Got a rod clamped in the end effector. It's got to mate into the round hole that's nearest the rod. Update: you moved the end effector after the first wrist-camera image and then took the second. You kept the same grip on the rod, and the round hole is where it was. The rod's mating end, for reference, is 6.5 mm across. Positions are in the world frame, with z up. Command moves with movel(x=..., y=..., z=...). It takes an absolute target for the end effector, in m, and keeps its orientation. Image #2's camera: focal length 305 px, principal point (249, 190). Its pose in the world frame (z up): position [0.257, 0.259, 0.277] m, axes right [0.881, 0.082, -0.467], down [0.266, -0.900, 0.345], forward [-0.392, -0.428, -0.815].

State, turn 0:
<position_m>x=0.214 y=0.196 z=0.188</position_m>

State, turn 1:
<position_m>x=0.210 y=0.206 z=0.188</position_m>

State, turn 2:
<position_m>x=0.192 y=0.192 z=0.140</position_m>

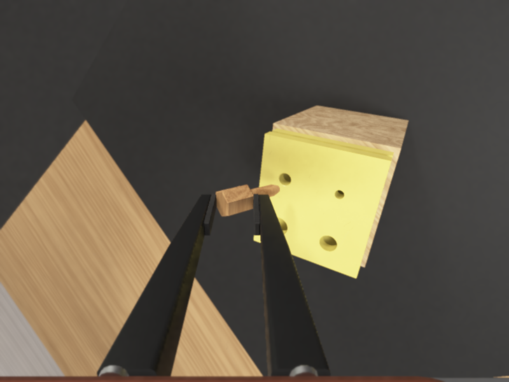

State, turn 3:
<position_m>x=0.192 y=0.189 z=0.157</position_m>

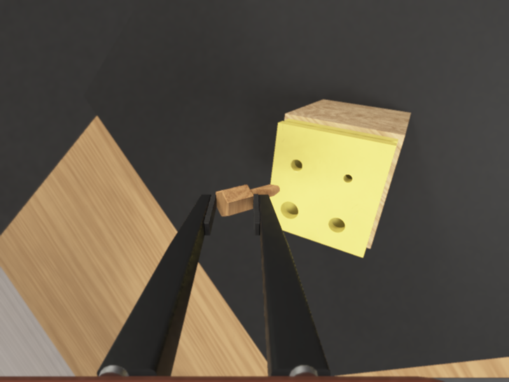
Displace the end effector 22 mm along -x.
movel(x=0.170, y=0.189, z=0.157)
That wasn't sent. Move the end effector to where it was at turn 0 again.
movel(x=0.214, y=0.196, z=0.188)
